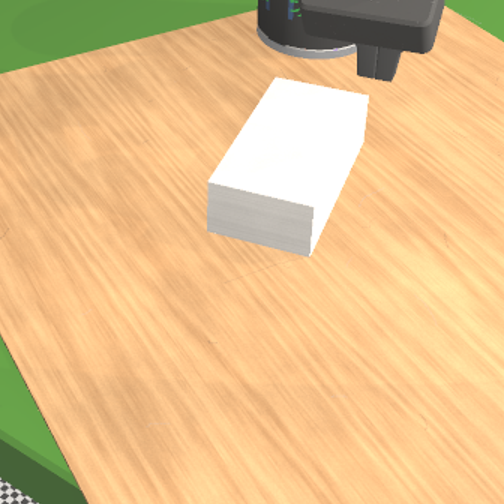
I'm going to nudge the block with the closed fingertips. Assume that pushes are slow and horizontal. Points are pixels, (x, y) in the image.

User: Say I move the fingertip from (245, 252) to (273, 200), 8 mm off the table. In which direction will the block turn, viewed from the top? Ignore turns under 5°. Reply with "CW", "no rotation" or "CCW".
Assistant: no rotation

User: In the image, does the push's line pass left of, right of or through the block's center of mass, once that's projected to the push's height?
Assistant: Through it

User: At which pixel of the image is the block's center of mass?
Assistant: (291, 160)

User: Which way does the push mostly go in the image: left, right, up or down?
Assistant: up
